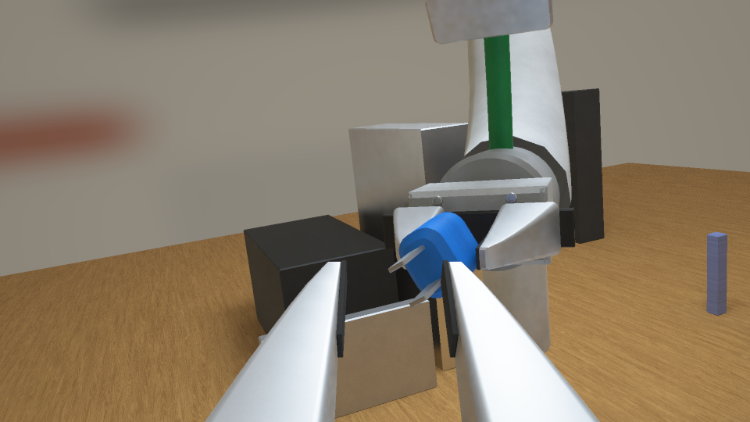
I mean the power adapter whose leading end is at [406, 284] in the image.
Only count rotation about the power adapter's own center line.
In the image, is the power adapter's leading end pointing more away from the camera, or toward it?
toward
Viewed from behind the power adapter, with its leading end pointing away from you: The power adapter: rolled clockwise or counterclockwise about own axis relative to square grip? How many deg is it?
28° clockwise
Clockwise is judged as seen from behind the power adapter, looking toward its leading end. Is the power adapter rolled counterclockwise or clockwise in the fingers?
clockwise
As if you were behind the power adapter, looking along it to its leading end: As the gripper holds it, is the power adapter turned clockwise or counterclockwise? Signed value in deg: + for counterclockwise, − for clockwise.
-28
